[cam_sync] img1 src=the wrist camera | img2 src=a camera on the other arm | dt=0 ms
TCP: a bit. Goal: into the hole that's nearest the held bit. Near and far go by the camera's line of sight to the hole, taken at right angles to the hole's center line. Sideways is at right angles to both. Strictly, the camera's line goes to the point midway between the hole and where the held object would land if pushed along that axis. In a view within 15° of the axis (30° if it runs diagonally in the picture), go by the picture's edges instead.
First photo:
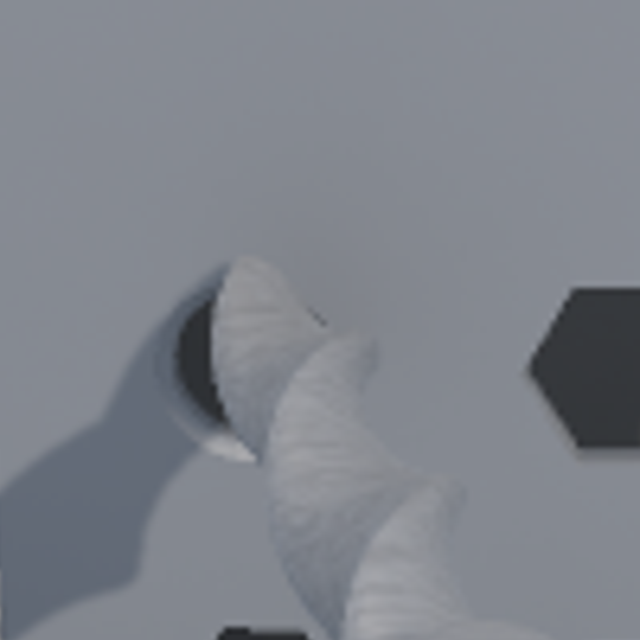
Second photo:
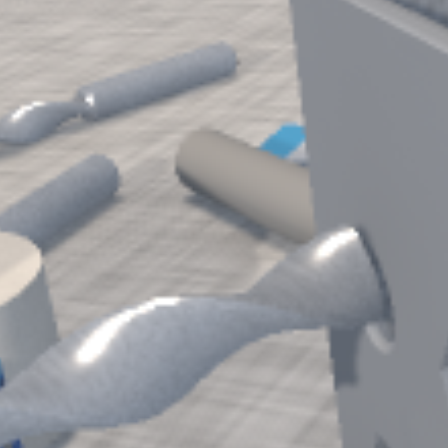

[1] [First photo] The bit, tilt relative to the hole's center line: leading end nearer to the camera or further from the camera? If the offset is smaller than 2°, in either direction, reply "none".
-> further

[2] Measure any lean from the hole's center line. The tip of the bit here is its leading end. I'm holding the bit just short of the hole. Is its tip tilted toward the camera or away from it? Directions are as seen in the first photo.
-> Away from the camera.

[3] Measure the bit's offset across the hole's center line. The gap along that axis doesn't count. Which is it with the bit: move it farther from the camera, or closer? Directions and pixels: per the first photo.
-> Move it farther from the camera, 5.2 mm.

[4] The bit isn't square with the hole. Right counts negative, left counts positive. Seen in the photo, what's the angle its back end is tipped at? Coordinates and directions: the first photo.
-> -15°
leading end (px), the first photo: (277, 323)
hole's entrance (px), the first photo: (248, 372)
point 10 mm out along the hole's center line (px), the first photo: (222, 417)
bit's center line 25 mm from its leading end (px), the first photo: (329, 433)
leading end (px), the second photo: (361, 272)
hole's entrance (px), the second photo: (371, 294)
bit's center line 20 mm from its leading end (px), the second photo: (210, 333)
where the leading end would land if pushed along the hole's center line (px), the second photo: (376, 268)
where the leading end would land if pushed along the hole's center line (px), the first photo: (281, 316)

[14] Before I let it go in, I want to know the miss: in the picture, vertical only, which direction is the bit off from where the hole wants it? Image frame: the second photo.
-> Up

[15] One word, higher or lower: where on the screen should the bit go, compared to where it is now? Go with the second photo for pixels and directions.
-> lower

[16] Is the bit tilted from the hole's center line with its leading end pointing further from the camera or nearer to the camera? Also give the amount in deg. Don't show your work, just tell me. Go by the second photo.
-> 16° further

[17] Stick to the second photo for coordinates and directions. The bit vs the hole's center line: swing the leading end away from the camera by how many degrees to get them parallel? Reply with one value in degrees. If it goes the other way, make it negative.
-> -16
